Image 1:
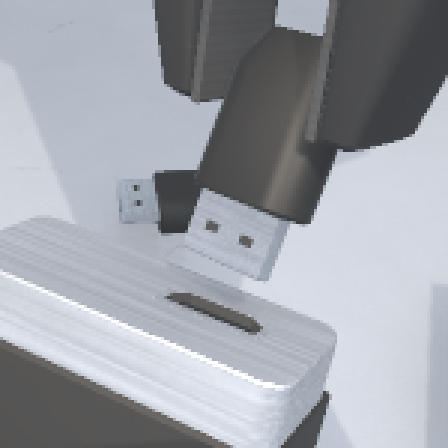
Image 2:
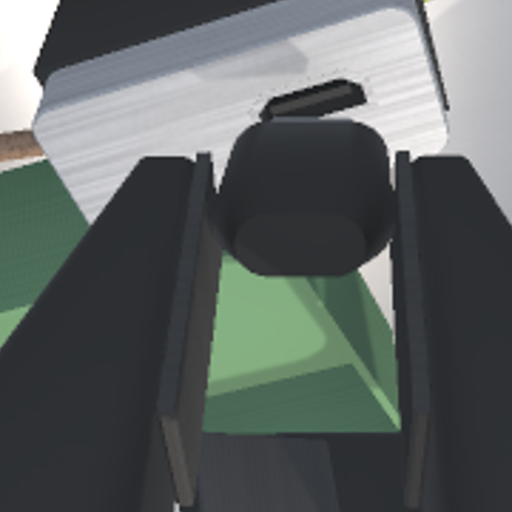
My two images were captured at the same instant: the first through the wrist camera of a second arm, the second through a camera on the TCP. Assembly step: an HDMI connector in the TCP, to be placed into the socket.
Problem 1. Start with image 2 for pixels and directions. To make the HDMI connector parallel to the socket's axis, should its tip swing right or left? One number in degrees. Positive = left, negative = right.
2.9

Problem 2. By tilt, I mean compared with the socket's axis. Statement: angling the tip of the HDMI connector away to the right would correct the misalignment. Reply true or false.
false

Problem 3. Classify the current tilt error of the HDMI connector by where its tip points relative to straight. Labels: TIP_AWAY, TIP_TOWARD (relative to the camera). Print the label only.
TIP_AWAY

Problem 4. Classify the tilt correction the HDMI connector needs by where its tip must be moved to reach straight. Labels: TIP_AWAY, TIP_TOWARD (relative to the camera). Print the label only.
TIP_TOWARD

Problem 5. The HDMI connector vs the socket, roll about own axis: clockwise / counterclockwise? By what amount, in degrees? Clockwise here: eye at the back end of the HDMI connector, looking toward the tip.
17.3° clockwise

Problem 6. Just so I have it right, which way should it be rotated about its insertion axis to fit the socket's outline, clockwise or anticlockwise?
Anticlockwise
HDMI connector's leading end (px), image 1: [227, 264]
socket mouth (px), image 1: [215, 310]
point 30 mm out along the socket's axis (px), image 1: [263, 110]
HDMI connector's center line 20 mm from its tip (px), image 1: [277, 129]
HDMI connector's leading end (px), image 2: [312, 135]
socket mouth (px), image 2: [310, 103]
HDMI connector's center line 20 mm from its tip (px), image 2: [306, 194]
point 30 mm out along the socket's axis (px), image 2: [317, 252]
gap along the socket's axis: 7 mm
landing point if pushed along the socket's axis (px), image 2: [311, 102]
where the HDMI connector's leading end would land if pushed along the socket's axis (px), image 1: [216, 311]

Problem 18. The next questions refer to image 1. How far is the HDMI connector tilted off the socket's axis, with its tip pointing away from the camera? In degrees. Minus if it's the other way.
-14.9

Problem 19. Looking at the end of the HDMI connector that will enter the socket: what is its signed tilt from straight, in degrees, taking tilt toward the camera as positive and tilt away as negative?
14.9°
